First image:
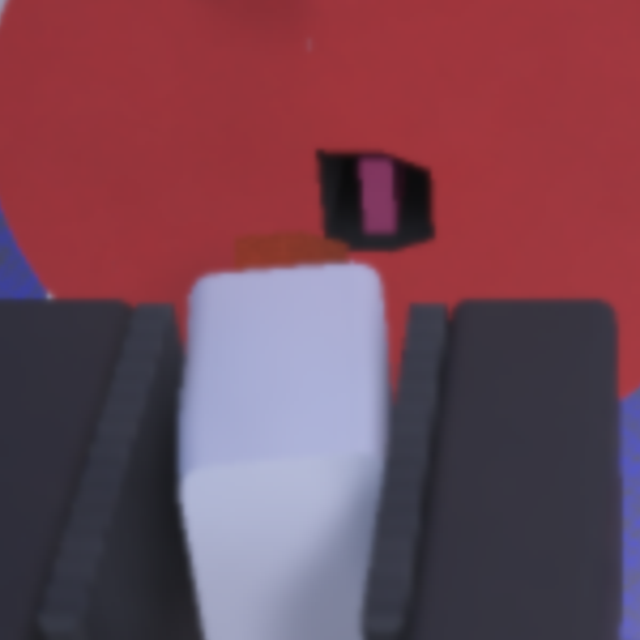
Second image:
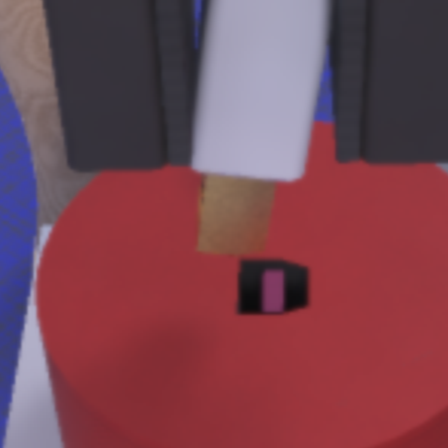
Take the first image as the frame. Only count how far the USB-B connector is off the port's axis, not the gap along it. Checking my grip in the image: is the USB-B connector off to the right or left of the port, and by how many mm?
Left, 4.3 mm

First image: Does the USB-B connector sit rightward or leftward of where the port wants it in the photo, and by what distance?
Leftward, 4.3 mm

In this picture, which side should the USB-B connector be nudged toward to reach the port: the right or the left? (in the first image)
It should be nudged toward the right.

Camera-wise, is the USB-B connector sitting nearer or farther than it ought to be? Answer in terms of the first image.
farther

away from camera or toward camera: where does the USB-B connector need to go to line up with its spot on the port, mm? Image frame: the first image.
toward camera, 1.6 mm

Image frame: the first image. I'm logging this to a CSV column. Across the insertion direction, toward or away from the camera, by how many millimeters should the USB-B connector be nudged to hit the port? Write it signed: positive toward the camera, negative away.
1.6

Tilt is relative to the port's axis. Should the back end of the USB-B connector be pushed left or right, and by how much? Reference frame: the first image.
Left, 5.9°

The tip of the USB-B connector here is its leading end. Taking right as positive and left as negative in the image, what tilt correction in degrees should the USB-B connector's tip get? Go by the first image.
5.9°

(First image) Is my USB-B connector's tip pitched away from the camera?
Yes.

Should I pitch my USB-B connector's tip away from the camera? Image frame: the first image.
No.

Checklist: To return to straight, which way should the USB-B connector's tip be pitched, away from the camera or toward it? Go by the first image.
The tip should be pitched 12.0° toward the camera.
